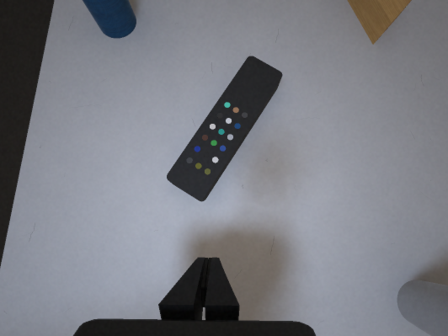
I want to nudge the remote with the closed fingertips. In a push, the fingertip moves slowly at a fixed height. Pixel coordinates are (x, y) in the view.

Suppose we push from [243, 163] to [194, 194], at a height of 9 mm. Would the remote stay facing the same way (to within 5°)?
No
